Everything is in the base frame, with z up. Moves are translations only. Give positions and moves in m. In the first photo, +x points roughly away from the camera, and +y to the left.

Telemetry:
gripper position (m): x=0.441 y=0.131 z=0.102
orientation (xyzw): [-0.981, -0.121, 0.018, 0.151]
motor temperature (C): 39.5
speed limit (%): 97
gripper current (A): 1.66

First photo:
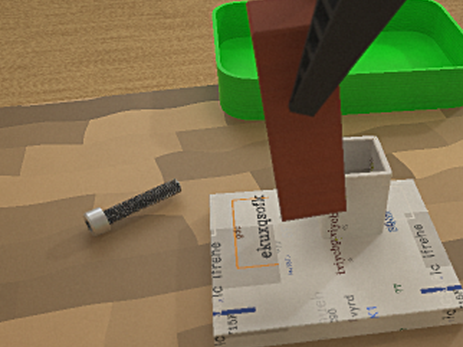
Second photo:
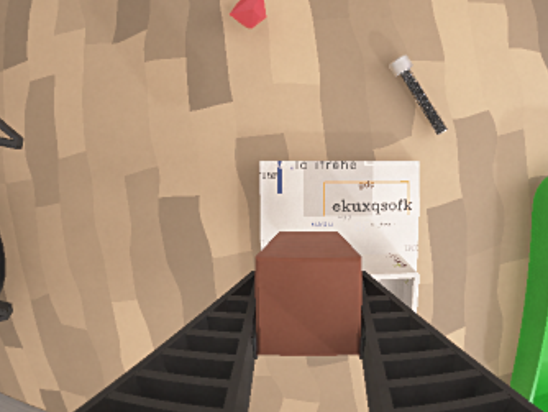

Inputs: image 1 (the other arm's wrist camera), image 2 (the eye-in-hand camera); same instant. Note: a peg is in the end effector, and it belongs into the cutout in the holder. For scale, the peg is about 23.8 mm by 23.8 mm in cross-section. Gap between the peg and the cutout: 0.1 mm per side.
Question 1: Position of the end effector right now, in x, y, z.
x=0.441 y=0.131 z=0.102
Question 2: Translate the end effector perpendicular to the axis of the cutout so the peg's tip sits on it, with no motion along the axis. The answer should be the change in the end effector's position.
x=0.040 y=-0.015 z=0.000
